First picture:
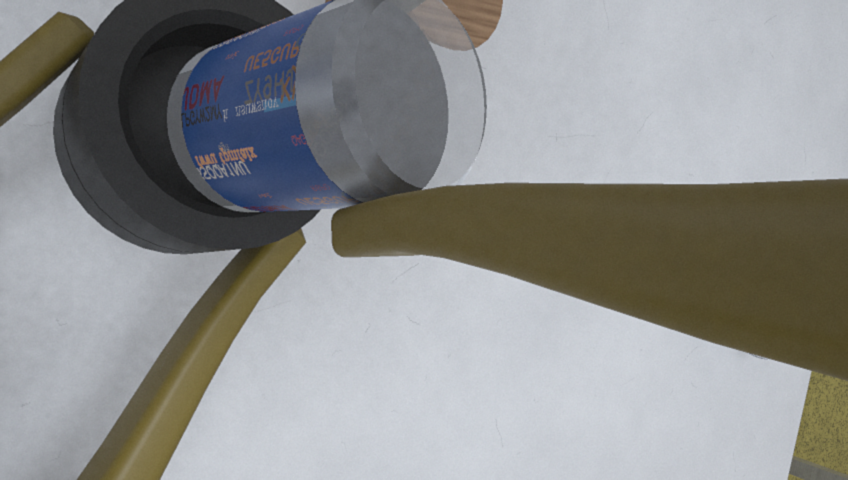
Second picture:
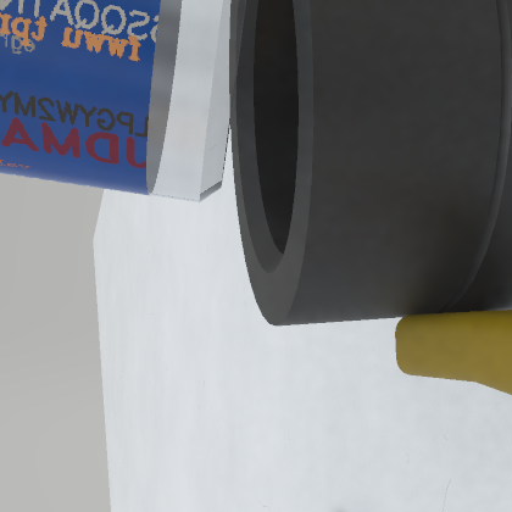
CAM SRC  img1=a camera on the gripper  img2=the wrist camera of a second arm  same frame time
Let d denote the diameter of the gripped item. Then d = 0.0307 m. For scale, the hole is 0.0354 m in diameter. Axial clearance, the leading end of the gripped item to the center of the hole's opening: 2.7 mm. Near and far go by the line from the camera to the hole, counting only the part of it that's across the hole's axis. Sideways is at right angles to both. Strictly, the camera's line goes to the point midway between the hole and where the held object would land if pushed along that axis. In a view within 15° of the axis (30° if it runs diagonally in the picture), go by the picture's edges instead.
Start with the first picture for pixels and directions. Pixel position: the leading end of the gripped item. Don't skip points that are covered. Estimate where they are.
(241, 130)
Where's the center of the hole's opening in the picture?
(230, 113)
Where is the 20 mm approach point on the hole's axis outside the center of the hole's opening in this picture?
(274, 89)
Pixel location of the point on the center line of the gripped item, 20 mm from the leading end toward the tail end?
(307, 116)
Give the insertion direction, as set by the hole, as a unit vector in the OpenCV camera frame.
[-0.59, 0.05, 0.80]
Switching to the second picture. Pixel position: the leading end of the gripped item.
(236, 67)
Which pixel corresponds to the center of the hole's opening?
(261, 100)
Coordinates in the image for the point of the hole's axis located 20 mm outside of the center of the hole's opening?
(58, 89)
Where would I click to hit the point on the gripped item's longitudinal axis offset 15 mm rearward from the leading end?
(83, 34)
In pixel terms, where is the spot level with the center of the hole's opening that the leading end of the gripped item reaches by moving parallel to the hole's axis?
(262, 69)
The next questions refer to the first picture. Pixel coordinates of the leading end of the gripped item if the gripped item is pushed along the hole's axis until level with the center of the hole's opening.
(236, 132)
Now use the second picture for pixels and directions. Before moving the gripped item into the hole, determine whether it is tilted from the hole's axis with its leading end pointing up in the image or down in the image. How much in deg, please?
8° down
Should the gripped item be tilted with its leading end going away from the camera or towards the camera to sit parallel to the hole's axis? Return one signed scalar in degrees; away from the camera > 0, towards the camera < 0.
+8
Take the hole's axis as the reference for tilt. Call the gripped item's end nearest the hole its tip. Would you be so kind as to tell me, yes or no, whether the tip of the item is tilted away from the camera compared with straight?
No
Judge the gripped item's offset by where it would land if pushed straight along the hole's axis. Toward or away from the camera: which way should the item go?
Away from the camera
